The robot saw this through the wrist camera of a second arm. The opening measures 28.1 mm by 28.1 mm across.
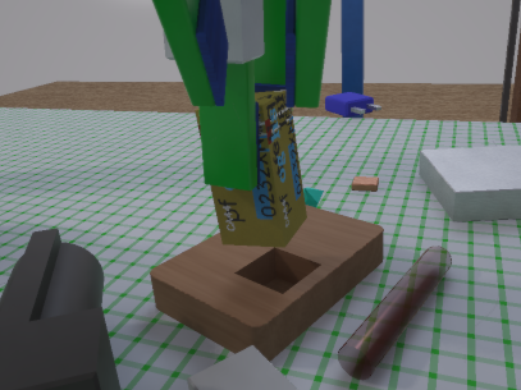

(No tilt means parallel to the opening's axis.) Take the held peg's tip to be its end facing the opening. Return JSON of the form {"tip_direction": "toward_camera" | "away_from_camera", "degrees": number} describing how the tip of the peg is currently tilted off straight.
{"tip_direction": "toward_camera", "degrees": 2.4}

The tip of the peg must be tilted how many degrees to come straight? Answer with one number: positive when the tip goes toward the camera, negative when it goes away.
-2.4°

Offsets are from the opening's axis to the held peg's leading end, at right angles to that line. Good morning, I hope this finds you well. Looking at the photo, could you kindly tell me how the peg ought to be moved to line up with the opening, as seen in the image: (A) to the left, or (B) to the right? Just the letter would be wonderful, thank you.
B

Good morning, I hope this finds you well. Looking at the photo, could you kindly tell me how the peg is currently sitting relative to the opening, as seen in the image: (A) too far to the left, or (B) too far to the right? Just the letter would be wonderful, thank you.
A

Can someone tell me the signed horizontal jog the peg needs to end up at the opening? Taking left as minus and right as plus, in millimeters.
+4.1 mm

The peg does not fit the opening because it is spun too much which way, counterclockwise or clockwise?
counterclockwise

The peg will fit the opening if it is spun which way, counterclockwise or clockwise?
clockwise

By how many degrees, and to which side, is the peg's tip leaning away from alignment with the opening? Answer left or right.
5.0 degrees, right

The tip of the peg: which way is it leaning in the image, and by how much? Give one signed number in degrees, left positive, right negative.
-5.0°

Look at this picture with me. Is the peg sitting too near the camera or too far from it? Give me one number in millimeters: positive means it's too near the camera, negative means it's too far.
+4.9 mm

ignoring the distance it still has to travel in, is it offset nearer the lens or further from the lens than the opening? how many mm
nearer the lens, 4.9 mm

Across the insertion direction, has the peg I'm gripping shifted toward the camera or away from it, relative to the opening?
It has shifted toward the camera.
